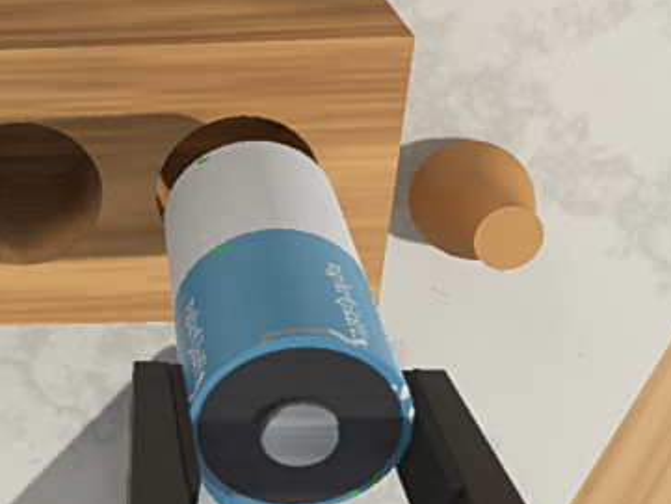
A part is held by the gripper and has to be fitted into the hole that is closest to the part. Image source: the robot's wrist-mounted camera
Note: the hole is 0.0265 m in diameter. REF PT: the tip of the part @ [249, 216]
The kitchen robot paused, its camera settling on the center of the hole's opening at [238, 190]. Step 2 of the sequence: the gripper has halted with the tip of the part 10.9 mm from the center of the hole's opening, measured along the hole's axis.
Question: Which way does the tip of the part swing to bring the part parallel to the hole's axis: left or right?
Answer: Left

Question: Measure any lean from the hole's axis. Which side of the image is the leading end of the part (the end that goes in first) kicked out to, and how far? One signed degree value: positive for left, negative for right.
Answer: -2°

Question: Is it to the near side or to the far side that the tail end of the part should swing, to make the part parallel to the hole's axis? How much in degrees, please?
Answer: 1° to the far side

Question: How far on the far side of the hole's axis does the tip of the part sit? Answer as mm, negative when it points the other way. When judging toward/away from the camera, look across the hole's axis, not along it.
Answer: -1.2

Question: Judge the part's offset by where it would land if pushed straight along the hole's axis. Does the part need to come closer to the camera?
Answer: No.

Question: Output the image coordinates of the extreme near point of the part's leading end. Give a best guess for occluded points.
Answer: [227, 144]

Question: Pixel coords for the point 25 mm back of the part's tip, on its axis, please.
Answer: [270, 308]

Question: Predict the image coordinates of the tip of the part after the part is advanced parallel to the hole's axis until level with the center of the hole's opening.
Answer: [239, 183]

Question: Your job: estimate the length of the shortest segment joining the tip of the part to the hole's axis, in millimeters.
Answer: 1.3
